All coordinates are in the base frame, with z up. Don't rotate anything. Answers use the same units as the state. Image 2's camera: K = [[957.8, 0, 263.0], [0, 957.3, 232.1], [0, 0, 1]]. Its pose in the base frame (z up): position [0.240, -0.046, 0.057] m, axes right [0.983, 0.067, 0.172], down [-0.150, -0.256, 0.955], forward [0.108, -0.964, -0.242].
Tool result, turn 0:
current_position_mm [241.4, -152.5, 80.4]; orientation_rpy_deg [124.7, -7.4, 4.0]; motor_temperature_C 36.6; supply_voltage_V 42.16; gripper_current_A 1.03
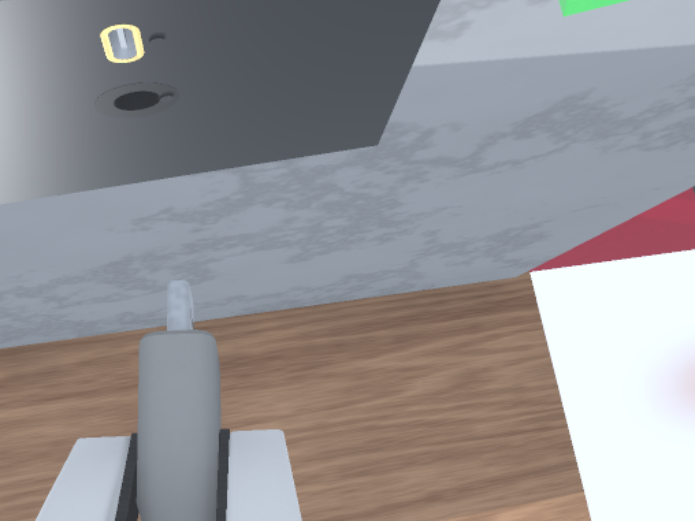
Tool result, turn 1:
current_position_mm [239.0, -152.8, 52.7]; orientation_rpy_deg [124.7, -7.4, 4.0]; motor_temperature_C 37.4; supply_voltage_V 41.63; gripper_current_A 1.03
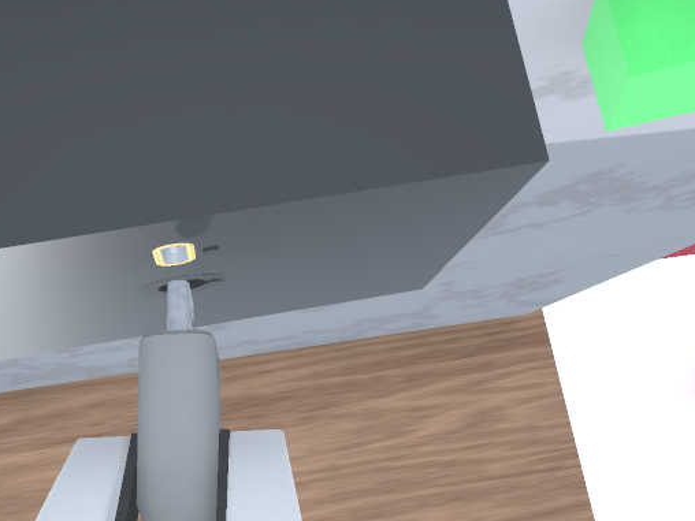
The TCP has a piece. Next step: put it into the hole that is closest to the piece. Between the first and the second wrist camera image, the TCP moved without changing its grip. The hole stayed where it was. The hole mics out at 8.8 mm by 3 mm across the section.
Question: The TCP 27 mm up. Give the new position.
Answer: [239.0, -152.8, 79.7]
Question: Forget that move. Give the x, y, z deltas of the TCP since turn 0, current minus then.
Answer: [-2.4, -0.3, -27.7]
